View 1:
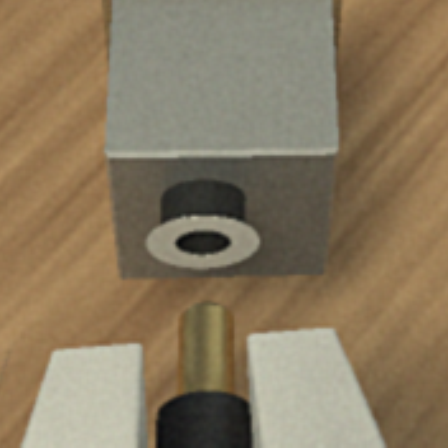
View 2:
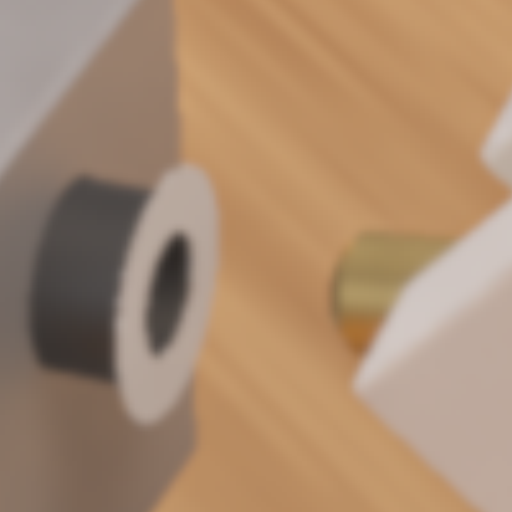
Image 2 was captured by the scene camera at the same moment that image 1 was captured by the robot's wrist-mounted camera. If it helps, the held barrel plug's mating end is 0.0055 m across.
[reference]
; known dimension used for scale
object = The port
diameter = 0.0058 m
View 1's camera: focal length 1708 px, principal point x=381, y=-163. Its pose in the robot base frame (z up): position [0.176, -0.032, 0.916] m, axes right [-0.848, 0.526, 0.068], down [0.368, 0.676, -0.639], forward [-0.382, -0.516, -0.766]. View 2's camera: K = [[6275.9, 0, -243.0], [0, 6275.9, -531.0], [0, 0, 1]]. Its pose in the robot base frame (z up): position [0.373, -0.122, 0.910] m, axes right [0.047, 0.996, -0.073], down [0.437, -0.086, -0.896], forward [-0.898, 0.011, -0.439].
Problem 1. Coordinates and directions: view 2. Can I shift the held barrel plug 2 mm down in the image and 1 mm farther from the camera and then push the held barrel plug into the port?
No. Swing the held barrel plug's tail end 6.0 degrees down in the image and 4.1 degrees farther from the camera, pivoting on its tip. Then make that move, and slide it straight in.
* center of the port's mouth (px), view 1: x=203, y=242
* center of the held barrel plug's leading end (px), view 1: x=206, y=312
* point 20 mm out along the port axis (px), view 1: x=201, y=436
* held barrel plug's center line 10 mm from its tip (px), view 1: x=205, y=406
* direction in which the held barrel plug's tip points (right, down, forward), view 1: [-0.07, -0.68, 0.73]
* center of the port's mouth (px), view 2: x=168, y=293
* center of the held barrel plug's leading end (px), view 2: x=346, y=291
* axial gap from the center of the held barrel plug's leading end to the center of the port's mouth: 8 mm
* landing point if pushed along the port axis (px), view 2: x=170, y=255
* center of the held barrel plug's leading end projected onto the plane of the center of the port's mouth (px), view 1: x=207, y=234
